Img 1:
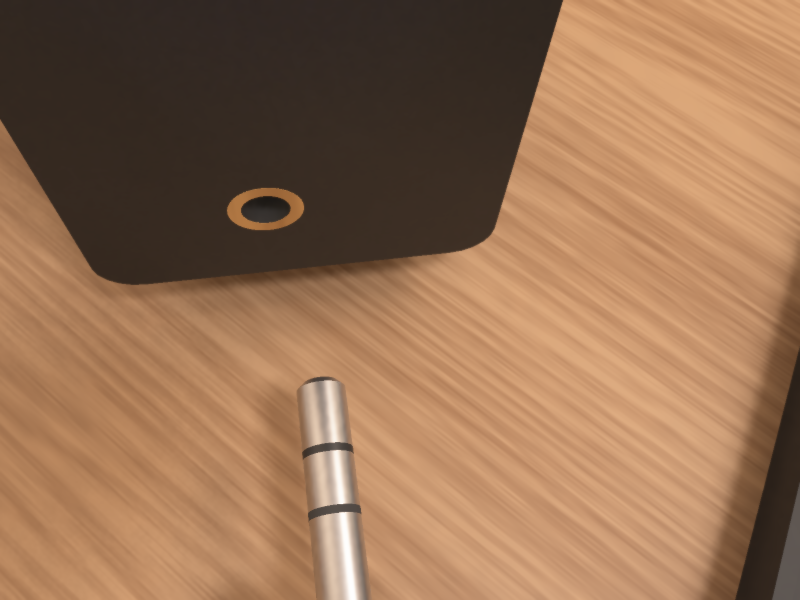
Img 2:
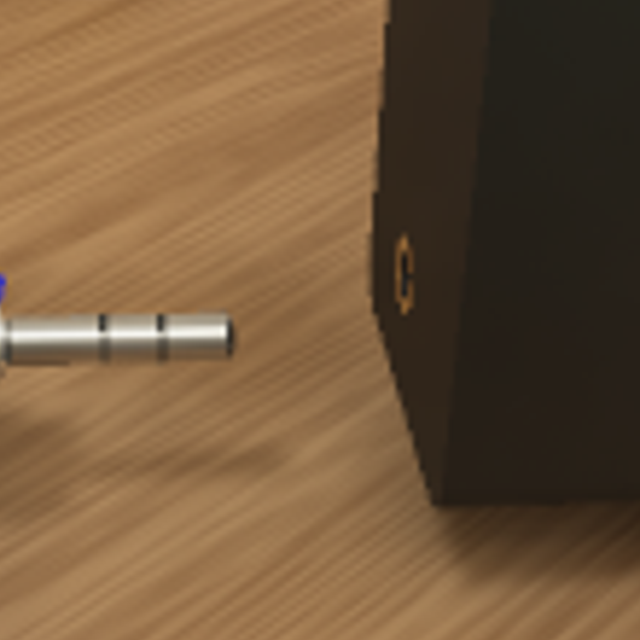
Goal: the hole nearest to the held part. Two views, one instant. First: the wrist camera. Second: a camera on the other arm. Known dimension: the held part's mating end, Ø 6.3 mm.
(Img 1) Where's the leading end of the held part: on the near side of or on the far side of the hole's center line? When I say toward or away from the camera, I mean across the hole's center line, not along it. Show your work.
Img 1: tip at [320, 382], hole at [265, 209]
Img 2: tip at [232, 336], hole at [404, 275]
Let g be the gap along the axis, d the offset away from img 1's camera, and s the offset to the right in img 1
s ≈ 4.8 mm
In img 1 it looks 22.7 mm out along the axis: 0.84 g + 0.55 d - 0.01 s = 22.7
In img 2 it looks 7.4 mm across the axis (down is positive): 0.85 d + 0.52 s = 7.4
Solving: g = 23.3 mm, d = 5.8 mm
Answer: Far side
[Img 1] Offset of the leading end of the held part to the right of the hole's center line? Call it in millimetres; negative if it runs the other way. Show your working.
Tip at [320, 382], hole at [265, 209]
Gap along the axis ≈ 23.4 mm
Pushed straight in, it lands at [303, 228]
Its miss has a component of 35.1 px right
Scale that way ≈ 7.28 px/mm
Offset = 35.1 / 7.28 = 4.8 mm
Answer: 4.8
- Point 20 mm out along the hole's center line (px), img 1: [277, 345]
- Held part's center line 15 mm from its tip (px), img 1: [332, 497]
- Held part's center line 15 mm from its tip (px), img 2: [118, 339]
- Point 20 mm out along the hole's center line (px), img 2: [255, 278]
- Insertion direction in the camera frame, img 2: [0.98, -0.06, 0.17]
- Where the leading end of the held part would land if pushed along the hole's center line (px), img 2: [407, 332]
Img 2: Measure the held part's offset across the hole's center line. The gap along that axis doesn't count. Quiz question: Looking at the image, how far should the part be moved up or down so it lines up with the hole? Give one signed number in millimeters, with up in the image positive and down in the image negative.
+7.4 mm
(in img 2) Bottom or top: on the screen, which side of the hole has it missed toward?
bottom
